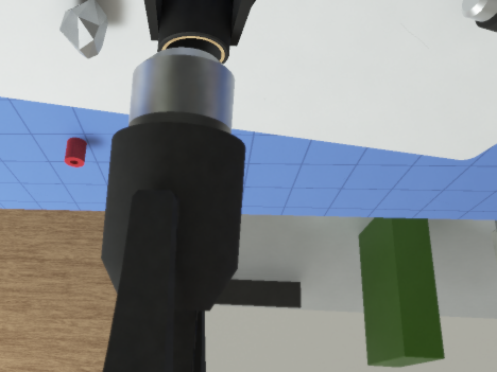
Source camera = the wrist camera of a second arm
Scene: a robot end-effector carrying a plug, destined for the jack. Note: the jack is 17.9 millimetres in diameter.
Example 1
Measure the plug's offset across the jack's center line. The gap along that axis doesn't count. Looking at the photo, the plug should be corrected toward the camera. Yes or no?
No
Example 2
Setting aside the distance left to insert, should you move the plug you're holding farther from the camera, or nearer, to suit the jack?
Farther
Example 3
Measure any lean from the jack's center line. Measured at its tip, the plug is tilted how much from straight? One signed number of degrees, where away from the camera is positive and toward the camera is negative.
-2°
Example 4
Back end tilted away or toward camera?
away
